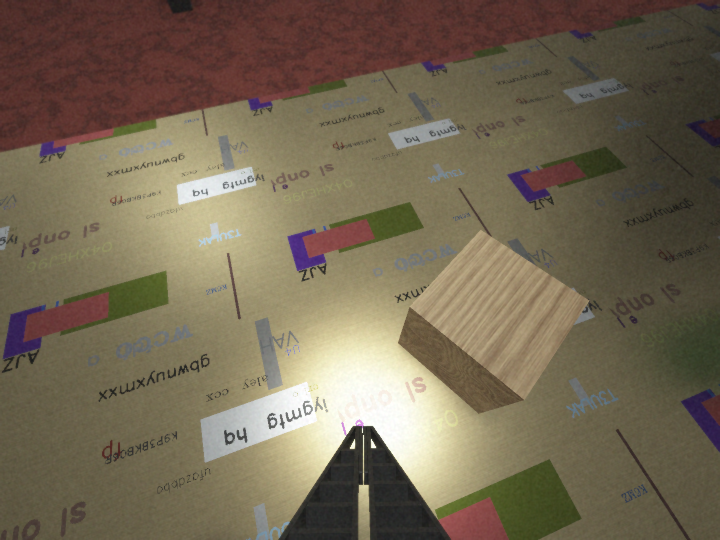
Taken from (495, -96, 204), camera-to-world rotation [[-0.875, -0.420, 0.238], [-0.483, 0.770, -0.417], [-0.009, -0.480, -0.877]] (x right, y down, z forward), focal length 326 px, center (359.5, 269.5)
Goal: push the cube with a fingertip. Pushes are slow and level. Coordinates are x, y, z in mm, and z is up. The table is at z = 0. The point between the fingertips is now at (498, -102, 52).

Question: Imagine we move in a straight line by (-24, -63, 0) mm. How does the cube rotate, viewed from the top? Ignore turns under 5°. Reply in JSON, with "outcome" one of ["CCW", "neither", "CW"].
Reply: {"outcome": "neither"}
